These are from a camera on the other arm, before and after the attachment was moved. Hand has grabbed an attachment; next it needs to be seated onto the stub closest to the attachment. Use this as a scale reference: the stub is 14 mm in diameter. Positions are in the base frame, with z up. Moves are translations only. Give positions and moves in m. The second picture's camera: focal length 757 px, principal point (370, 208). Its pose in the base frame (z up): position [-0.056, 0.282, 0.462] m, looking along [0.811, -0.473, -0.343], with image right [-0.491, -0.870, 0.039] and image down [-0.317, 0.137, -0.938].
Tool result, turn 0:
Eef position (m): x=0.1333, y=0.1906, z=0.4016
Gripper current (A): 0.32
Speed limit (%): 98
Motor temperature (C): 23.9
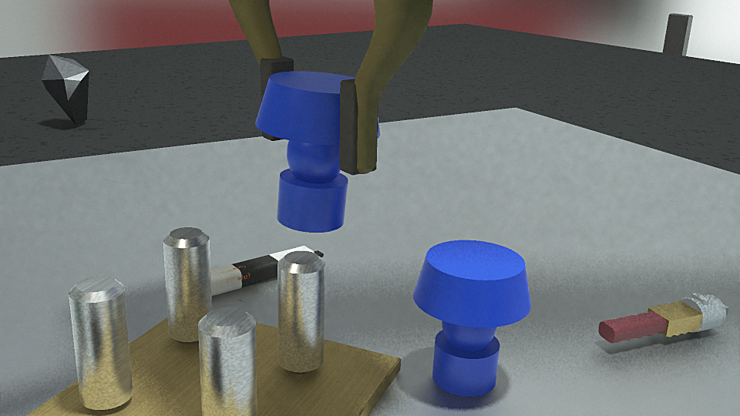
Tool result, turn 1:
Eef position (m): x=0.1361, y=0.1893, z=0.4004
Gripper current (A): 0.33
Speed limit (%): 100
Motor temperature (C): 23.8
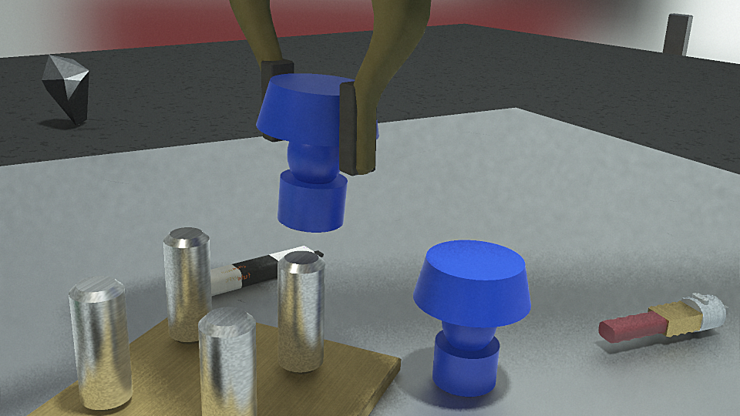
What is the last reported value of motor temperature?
23.8 C
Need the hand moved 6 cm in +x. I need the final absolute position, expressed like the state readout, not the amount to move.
x=0.1961, y=0.1893, z=0.4004
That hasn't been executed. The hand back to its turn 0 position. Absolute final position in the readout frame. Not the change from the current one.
x=0.1333, y=0.1906, z=0.4016
